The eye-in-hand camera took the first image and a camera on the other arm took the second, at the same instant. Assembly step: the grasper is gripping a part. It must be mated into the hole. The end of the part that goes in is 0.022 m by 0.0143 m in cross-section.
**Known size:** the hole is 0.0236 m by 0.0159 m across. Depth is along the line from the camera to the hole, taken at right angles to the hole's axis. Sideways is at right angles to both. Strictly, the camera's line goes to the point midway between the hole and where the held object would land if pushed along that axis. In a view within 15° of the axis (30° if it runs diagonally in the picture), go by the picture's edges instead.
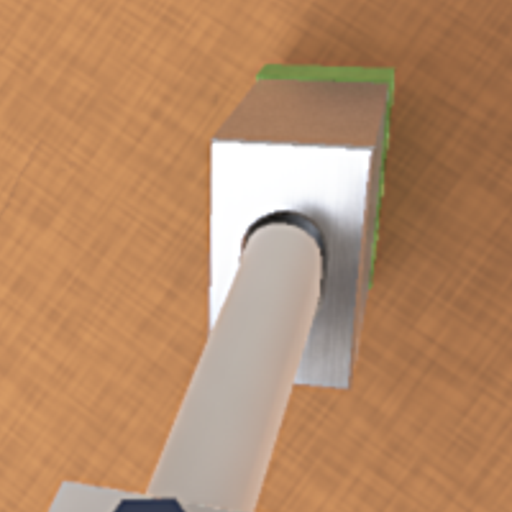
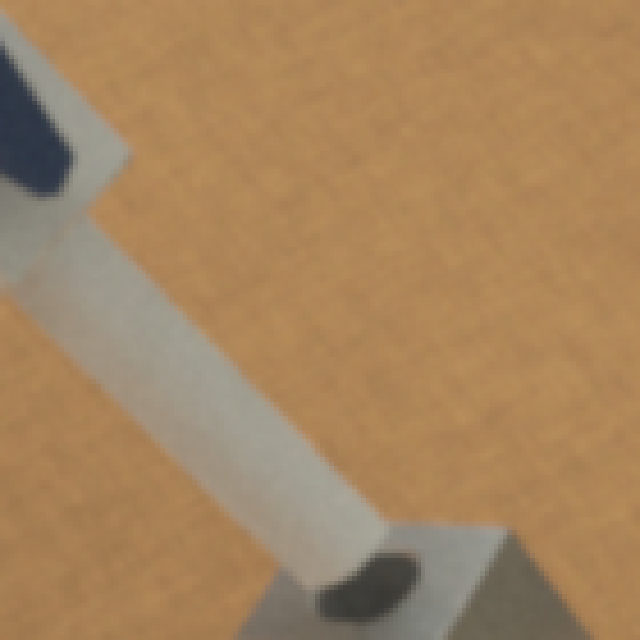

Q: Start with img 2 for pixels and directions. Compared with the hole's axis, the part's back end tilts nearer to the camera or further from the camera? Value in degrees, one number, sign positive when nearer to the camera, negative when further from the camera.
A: -16
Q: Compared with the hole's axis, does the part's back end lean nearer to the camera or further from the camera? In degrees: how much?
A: further, 16°
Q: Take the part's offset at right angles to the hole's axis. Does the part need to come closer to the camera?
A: No.
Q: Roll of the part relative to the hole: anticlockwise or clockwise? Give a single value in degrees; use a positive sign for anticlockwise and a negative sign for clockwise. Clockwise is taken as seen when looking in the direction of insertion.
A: 0
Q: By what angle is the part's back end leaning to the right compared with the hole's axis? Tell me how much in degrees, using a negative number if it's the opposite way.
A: -4
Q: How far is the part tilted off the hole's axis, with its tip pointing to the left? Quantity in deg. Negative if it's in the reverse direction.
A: -4
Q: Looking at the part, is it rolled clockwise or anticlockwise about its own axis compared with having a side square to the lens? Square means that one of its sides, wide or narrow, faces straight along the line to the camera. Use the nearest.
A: anticlockwise
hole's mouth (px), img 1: (282, 272)
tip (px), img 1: (283, 272)
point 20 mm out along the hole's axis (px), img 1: (267, 310)
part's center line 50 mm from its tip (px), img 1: (216, 461)
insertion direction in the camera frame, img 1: [0.24, -0.48, 0.84]
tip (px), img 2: (345, 556)
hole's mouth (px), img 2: (364, 583)
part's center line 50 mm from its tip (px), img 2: (136, 345)
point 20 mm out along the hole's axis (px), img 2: (301, 509)
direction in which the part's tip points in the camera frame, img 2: [0.64, 0.64, 0.42]
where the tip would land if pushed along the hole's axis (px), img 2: (374, 589)
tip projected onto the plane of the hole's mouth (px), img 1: (289, 256)
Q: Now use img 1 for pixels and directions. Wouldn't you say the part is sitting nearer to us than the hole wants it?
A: Yes
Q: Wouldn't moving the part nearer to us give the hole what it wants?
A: No
